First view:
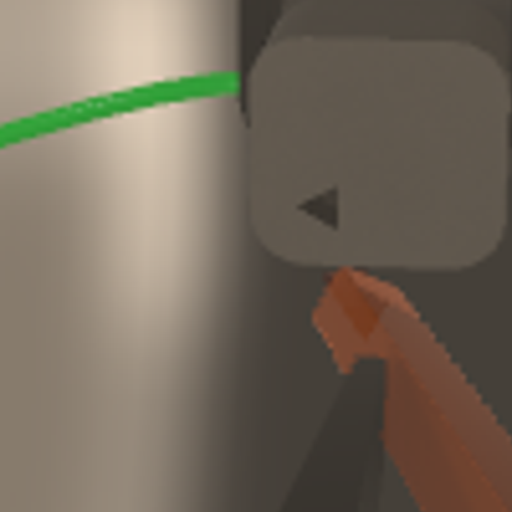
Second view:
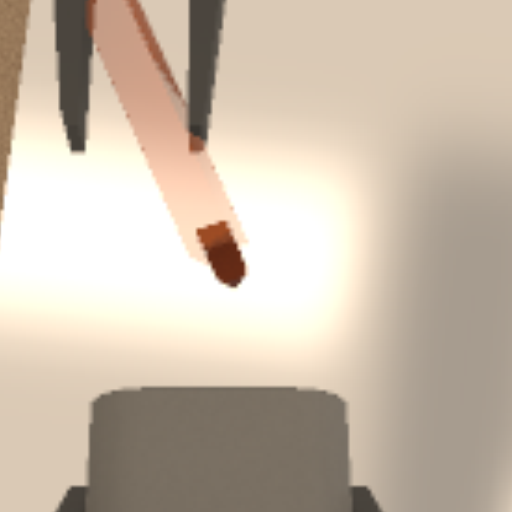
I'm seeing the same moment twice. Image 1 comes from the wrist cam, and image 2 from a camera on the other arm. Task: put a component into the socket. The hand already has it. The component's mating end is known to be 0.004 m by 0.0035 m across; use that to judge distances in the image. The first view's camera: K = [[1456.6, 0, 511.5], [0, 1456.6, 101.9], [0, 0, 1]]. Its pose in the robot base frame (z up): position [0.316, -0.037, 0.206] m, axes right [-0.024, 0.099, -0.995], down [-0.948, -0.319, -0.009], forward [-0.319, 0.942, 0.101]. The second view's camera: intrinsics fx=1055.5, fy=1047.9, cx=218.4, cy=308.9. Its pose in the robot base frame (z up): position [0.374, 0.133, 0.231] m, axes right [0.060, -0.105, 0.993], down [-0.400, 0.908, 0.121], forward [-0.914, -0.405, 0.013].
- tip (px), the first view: (340, 279)
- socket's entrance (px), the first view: (323, 207)
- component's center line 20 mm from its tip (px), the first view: (410, 387)
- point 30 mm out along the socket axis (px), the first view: (280, 348)
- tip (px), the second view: (234, 283)
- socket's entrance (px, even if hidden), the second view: (268, 439)
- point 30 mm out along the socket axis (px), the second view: (263, 208)
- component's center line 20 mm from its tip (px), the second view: (175, 151)
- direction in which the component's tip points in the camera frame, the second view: [0.37, 0.85, -0.38]
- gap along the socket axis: 19.1 mm
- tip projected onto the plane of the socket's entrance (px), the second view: (235, 436)
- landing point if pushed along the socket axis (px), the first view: (359, 198)
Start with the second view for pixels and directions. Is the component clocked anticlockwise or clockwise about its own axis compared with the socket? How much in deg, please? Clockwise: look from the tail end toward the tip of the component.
Can't tell exactly from this view: somewhere between 44.0° clockwise and 11.0° clockwise. A closer look or another angle would help.
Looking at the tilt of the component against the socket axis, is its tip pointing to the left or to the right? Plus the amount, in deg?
21.7° right
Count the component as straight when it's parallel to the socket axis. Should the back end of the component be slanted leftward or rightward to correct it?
It should be slanted rightward.
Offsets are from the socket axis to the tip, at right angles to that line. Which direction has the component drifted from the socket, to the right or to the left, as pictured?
It has drifted to the left.
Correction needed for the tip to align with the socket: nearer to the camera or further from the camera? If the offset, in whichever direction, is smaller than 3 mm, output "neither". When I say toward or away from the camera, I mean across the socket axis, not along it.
neither
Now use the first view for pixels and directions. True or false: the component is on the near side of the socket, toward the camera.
True
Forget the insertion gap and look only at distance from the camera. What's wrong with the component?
Too close to the camera.
